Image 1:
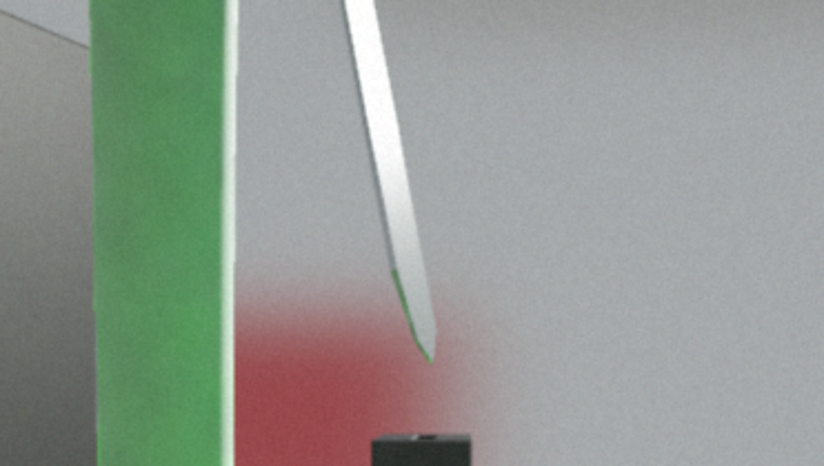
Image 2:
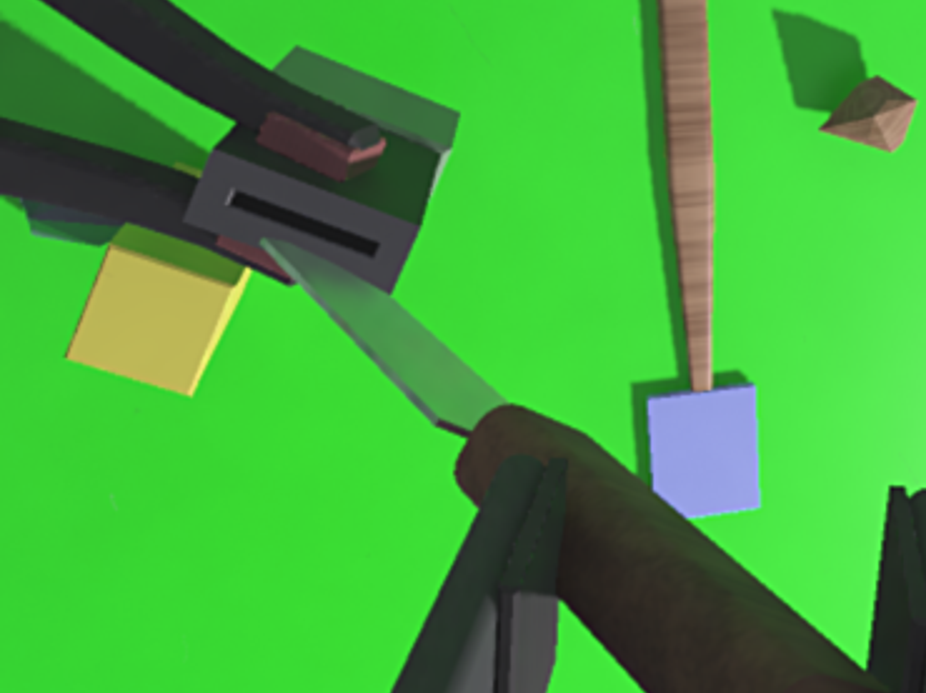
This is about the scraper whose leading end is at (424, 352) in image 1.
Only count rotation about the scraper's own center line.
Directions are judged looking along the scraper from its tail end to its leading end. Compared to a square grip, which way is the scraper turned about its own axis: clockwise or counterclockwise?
Clockwise
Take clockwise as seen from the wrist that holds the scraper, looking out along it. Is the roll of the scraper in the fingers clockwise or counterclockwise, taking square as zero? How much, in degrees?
Clockwise, 31°
